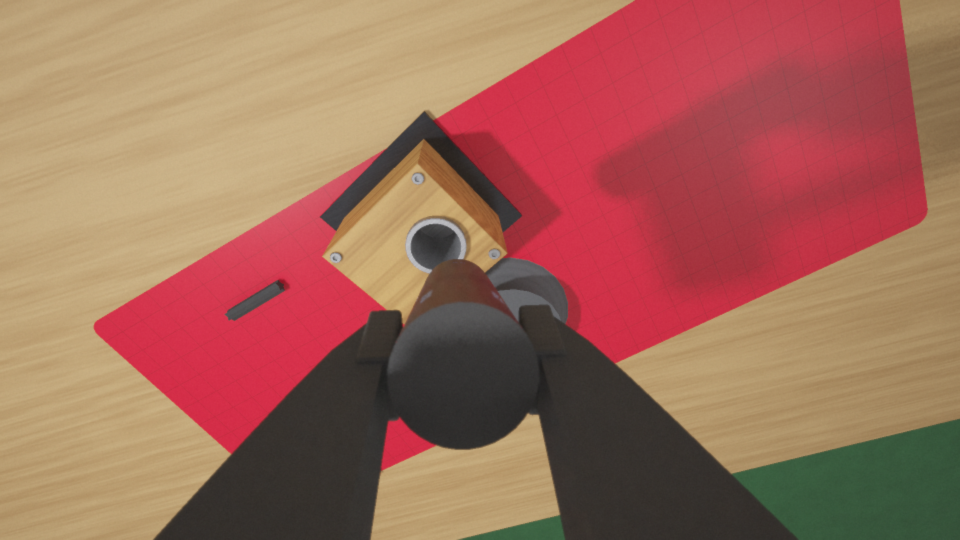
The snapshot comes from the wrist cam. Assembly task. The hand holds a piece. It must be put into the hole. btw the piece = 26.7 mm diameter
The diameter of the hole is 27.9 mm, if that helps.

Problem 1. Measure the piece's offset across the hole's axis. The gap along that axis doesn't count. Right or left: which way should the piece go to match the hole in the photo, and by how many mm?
Left, 11 mm
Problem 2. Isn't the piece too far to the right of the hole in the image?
Yes
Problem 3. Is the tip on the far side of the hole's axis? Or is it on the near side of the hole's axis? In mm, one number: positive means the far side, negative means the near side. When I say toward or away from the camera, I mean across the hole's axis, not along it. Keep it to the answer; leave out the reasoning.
-15
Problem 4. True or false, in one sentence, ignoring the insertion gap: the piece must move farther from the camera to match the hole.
True, it must move farther from the camera.
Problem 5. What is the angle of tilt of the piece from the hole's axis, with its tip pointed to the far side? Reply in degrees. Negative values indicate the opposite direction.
+20.7
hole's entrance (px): (435, 247)
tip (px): (457, 292)
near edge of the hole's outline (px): (436, 223)
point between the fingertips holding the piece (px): (461, 336)
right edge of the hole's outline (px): (461, 248)
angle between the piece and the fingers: 20.7°
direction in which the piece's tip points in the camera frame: [-0.06, -0.09, 0.99]
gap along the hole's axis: 79 mm
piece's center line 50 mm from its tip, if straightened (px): (459, 372)
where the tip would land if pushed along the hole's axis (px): (456, 222)
